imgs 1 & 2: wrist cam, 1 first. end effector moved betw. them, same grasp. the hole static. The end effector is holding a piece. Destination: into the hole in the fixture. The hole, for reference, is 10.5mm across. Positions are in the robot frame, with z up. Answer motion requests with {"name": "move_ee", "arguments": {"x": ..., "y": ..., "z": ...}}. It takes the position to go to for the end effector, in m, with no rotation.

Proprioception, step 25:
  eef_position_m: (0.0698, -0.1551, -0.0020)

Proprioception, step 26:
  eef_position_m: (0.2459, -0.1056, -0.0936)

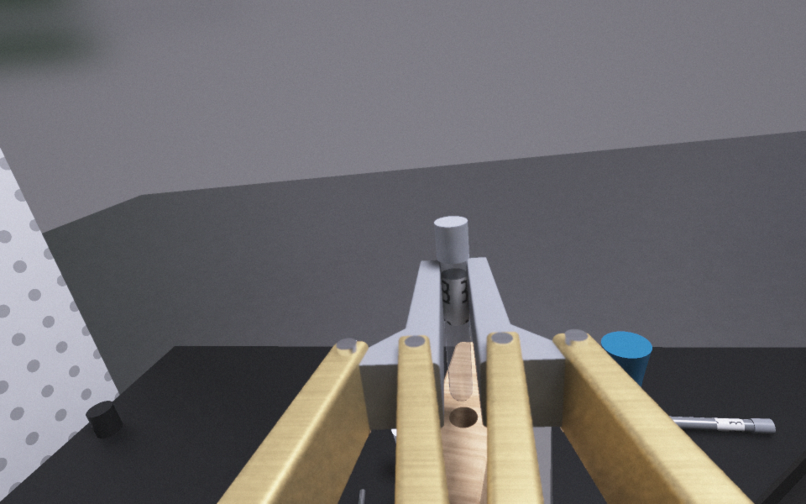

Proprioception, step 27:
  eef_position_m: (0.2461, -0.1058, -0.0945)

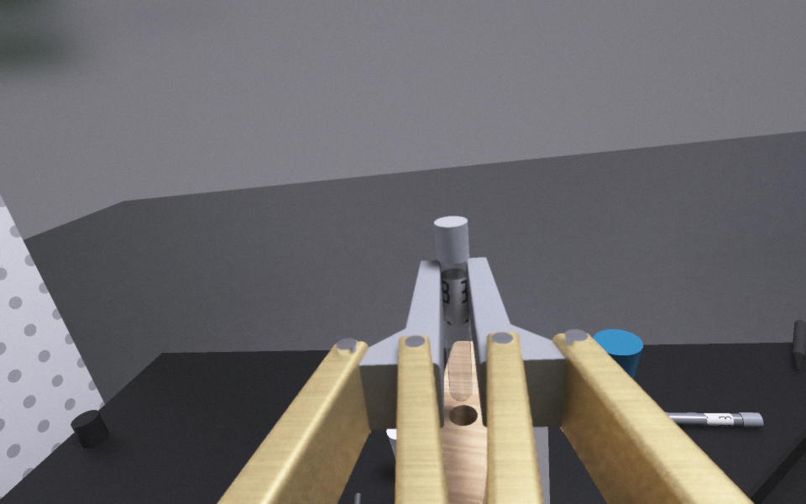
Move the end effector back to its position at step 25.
{"name": "move_ee", "arguments": {"x": 0.0698, "y": -0.1551, "z": -0.0020}}

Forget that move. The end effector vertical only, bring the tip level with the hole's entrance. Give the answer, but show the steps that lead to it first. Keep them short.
Now at (0.2461, -0.1058, -0.0945)
Move by (0.0000, 0.0000, -0.0071)
x: 0.2461 + 0.0000 = 0.2461
y: -0.1058 + 0.0000 = -0.1058
z: -0.0945 - 0.0071 = -0.1016
So: {"name": "move_ee", "arguments": {"x": 0.2461, "y": -0.1058, "z": -0.1016}}

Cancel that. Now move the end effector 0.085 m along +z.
{"name": "move_ee", "arguments": {"x": 0.2461, "y": -0.1058, "z": -0.0095}}
